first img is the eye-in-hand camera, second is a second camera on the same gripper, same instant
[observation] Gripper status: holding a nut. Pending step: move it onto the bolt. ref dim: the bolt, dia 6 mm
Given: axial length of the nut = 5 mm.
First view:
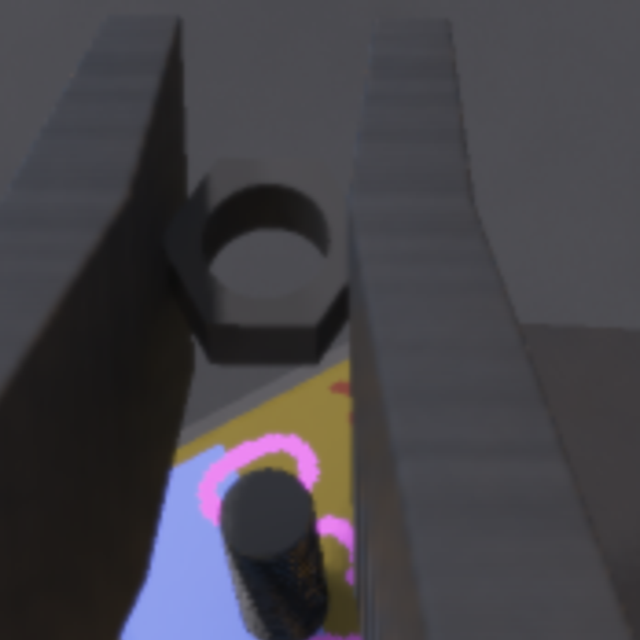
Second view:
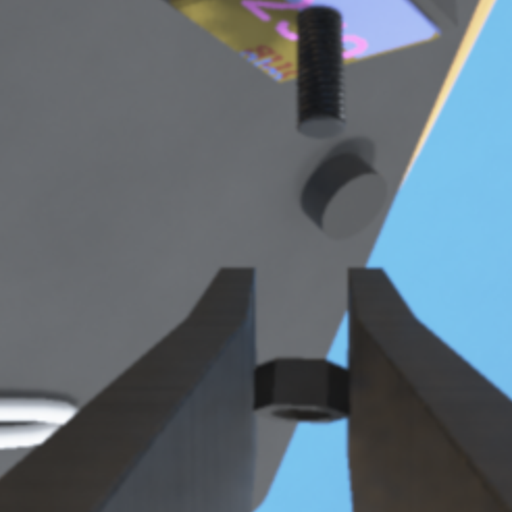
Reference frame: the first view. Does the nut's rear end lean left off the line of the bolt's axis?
no
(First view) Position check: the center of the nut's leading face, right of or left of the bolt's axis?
right
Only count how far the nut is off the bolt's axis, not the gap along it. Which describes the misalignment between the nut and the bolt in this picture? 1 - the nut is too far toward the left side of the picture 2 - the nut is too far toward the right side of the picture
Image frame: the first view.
2
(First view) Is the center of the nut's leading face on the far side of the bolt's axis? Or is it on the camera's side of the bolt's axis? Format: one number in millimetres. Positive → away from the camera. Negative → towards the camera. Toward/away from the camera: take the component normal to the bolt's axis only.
0
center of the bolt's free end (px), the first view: [265, 511]
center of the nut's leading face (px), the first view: [268, 284]
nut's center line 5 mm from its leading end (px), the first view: [266, 241]
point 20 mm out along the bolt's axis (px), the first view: [236, 368]
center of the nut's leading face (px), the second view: [303, 367]
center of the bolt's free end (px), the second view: [321, 129]
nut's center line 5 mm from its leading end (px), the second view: [301, 413]
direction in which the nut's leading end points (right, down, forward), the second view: [0.04, -0.91, 0.41]
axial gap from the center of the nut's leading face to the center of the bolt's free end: 28 mm
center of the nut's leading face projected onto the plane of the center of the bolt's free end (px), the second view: [301, 132]
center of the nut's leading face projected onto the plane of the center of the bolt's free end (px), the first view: [305, 495]
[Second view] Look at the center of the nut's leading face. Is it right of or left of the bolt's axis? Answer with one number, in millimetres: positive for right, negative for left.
-2
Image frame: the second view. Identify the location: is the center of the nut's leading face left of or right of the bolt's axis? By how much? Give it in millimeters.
2 mm left
